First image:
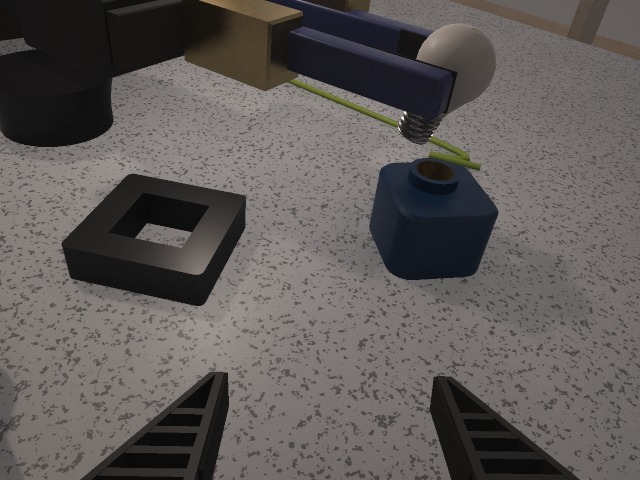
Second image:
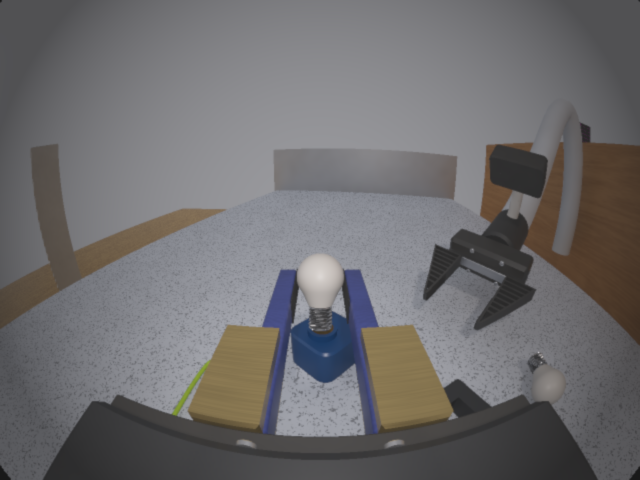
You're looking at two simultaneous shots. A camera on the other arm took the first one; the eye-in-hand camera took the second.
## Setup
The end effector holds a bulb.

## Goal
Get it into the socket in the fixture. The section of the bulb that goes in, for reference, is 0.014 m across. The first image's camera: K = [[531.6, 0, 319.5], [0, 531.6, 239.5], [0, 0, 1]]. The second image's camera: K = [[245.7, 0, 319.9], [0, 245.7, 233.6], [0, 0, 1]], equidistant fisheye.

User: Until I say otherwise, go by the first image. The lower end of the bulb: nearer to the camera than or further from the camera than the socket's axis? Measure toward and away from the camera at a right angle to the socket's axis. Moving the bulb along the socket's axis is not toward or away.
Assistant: Further
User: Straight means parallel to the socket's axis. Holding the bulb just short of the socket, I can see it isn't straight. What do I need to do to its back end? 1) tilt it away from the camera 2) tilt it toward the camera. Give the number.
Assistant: 1
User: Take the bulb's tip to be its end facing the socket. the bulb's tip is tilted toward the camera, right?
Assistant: no
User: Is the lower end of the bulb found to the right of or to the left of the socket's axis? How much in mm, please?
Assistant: Left, 11.7 mm
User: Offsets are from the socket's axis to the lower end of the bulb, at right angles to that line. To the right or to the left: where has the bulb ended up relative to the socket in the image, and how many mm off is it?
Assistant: To the left, 11.7 mm
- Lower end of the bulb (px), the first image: (412, 132)
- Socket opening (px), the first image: (435, 170)
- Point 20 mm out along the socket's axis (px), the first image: (448, 122)
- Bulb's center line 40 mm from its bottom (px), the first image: (470, 40)
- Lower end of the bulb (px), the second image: (320, 327)
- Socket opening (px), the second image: (322, 327)
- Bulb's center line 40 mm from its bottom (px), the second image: (320, 259)
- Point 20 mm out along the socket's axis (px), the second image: (322, 302)
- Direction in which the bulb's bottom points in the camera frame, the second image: [0.00, 1.00, -0.01]
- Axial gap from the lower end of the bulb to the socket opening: 10.8 mm
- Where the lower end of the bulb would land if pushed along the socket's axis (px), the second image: (320, 340)
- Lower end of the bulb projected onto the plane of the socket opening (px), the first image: (407, 157)
